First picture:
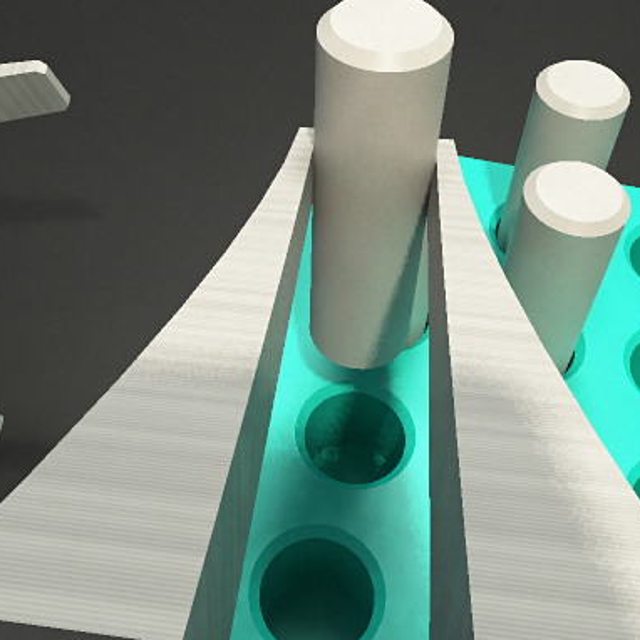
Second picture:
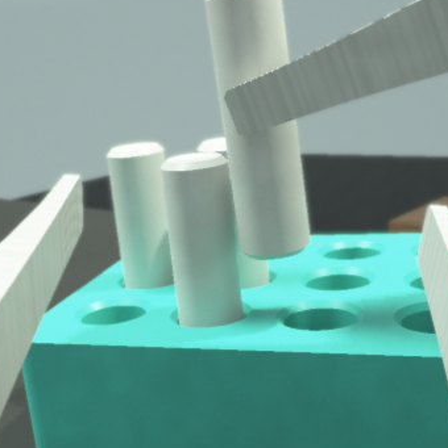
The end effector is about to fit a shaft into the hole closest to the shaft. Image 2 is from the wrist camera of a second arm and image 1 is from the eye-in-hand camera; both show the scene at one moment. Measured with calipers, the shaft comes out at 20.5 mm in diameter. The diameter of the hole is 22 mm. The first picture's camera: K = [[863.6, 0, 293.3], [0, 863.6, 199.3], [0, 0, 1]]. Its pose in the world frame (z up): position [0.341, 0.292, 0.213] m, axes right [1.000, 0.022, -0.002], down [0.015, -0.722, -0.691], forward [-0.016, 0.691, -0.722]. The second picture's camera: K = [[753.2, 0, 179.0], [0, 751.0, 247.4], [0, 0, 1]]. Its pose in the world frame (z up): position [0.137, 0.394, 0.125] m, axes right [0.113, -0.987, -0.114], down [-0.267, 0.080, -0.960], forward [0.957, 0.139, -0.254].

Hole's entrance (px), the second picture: (319, 314)
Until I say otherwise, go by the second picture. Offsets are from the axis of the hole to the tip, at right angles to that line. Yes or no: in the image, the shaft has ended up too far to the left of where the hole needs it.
Yes
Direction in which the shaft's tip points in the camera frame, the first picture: [0.00, 0.72, 0.69]
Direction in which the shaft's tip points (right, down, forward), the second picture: [0.16, 0.96, 0.25]
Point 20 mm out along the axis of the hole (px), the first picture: (360, 381)
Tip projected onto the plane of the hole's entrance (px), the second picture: (282, 317)
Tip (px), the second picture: (276, 251)
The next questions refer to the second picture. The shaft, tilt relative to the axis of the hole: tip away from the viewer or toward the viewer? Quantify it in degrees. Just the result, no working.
0 degrees
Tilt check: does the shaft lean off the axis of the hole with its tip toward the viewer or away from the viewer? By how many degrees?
0 degrees
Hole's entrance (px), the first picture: (355, 431)
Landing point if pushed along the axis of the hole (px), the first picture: (353, 386)
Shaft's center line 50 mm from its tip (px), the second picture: (253, 80)
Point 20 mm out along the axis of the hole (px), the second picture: (315, 250)
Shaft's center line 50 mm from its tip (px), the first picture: (374, 149)
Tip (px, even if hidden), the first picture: (358, 333)
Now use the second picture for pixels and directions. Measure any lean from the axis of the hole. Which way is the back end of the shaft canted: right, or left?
It's canted left.
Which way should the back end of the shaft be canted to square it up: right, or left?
It should be canted right.
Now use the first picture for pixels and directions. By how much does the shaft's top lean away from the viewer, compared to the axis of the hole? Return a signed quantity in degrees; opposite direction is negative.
3
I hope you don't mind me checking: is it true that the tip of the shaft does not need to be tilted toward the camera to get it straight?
Yes
